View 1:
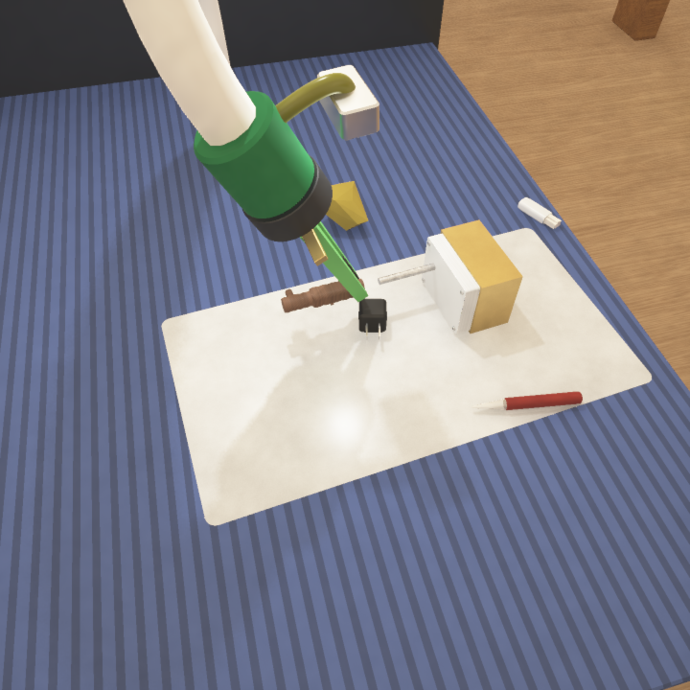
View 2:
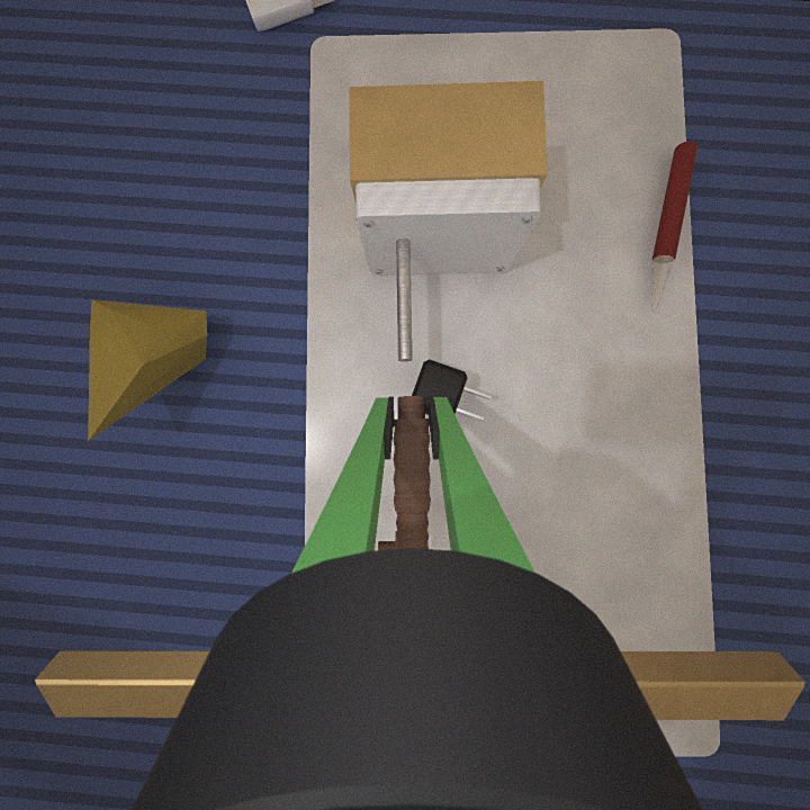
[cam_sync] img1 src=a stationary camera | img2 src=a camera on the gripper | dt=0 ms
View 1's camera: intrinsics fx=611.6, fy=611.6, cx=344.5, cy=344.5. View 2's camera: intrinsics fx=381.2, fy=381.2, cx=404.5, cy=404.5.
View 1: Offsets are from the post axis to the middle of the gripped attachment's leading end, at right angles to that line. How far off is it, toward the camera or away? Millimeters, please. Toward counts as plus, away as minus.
+5.1 mm
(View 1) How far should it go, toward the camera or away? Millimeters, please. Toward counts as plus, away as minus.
-5.1 mm
